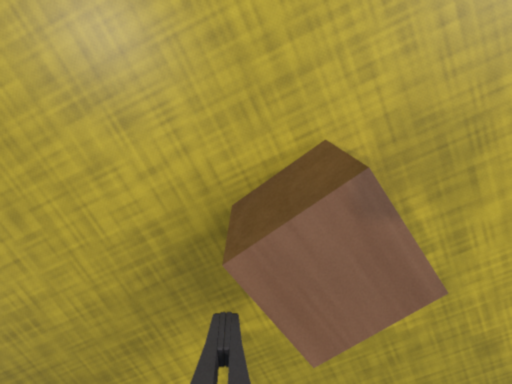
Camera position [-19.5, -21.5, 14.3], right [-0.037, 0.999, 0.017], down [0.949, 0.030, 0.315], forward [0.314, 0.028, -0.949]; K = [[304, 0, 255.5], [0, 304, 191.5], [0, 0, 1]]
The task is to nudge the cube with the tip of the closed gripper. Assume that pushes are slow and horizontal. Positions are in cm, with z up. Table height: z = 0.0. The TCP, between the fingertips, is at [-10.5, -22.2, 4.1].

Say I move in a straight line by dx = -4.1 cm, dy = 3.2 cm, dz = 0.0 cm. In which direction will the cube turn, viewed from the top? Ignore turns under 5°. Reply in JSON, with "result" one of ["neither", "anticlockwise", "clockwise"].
{"result": "clockwise"}

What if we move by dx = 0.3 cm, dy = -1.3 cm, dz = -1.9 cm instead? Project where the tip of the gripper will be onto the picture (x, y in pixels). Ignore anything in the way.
[201, 297]

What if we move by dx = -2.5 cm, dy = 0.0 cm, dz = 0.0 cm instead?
[227, 268]

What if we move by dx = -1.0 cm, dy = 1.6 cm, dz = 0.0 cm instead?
[265, 302]

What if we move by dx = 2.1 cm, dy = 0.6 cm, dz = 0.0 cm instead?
[240, 360]

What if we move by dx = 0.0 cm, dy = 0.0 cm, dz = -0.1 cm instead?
[226, 319]

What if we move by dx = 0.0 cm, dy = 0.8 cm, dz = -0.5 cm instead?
[246, 312]
